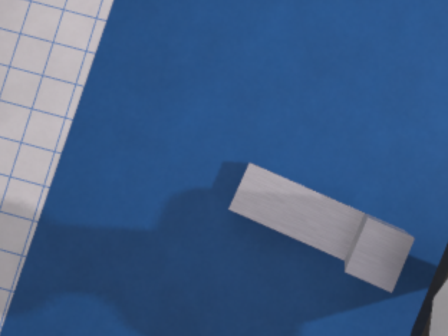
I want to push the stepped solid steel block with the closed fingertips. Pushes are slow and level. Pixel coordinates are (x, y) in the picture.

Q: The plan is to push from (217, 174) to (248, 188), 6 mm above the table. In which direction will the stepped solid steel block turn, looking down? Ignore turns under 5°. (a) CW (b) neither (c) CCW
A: b
